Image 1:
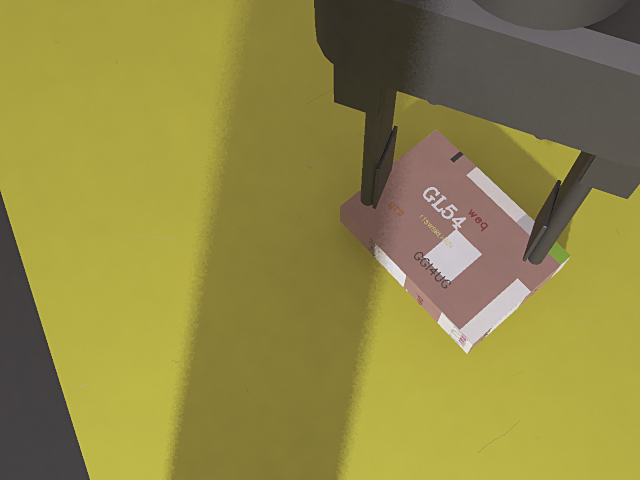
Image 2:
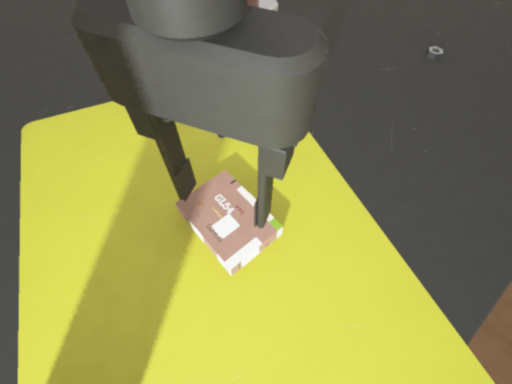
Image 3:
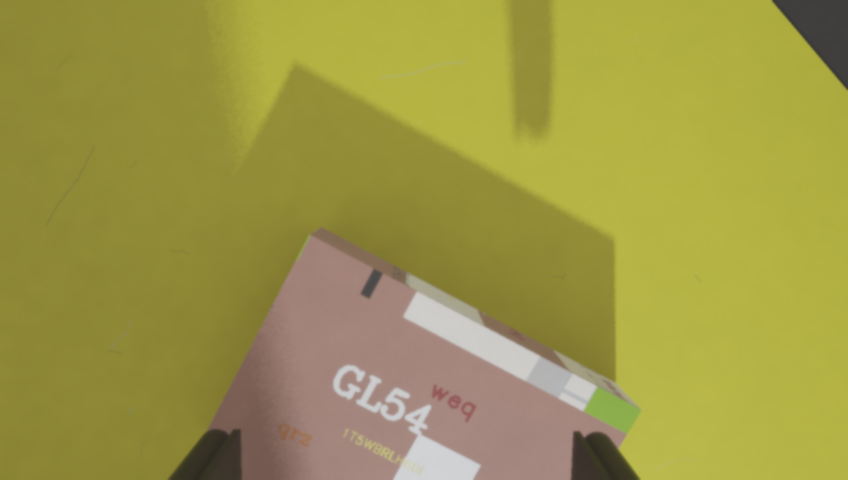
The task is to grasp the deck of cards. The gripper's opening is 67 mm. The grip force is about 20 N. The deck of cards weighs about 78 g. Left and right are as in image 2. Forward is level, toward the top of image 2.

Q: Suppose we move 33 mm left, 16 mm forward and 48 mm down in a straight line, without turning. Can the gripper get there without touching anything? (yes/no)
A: no
